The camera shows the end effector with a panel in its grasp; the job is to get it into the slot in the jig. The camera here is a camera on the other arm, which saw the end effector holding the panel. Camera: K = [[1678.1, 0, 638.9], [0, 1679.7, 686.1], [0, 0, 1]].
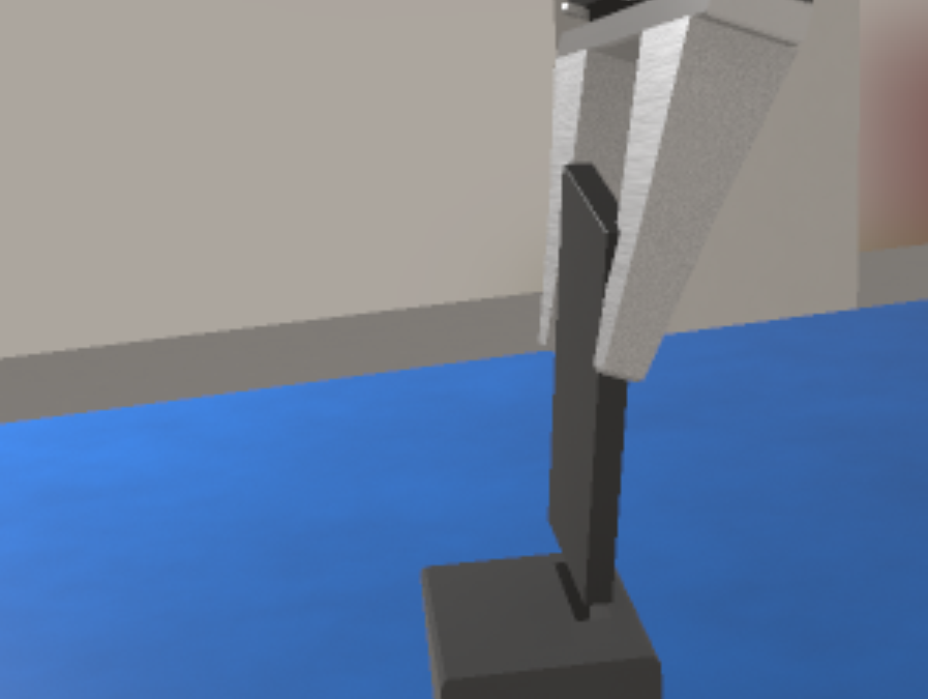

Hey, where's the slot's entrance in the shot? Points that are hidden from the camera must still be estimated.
[581, 589]
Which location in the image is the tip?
[579, 561]
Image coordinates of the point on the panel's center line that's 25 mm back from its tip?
[585, 450]
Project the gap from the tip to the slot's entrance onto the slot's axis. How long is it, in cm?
0.52 cm
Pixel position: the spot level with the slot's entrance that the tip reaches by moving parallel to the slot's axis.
[580, 585]
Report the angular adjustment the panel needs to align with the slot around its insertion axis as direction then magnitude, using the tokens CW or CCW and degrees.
CW 5.6
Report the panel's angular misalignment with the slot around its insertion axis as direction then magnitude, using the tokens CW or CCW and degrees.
CCW 5.6
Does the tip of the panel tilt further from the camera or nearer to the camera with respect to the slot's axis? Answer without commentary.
further
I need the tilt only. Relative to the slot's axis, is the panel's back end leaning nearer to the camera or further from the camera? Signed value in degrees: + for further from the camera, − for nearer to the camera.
-13.3
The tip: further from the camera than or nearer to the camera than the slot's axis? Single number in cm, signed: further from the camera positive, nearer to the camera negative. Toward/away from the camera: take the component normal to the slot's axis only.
+0.20
